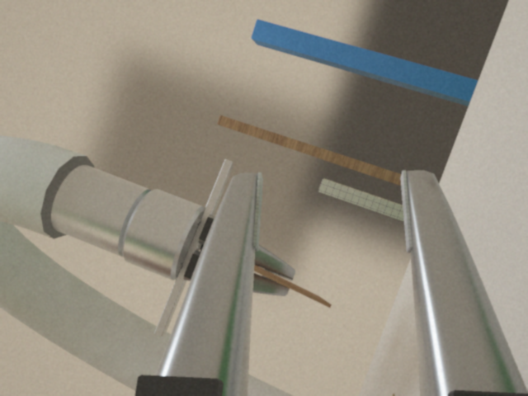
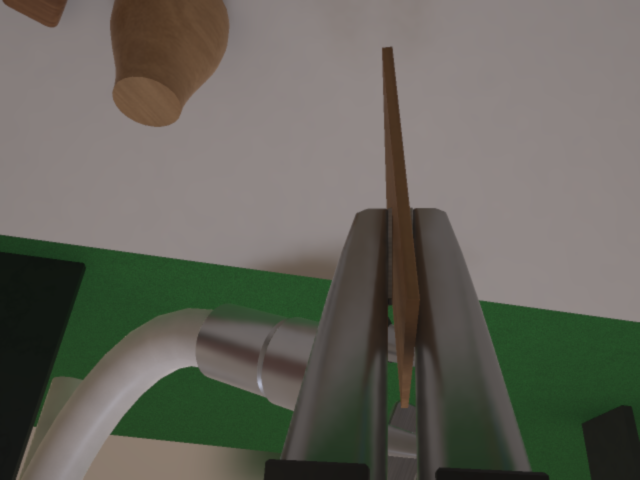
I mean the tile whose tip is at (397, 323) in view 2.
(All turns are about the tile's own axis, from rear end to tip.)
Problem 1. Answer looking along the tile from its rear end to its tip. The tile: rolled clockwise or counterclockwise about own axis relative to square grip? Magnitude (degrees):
counterclockwise, 4.6 degrees
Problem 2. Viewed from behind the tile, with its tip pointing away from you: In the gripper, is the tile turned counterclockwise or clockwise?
counterclockwise
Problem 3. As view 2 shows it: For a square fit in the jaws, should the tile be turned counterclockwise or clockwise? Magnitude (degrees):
clockwise, 4.6 degrees
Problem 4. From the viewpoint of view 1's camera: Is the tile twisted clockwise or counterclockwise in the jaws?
clockwise
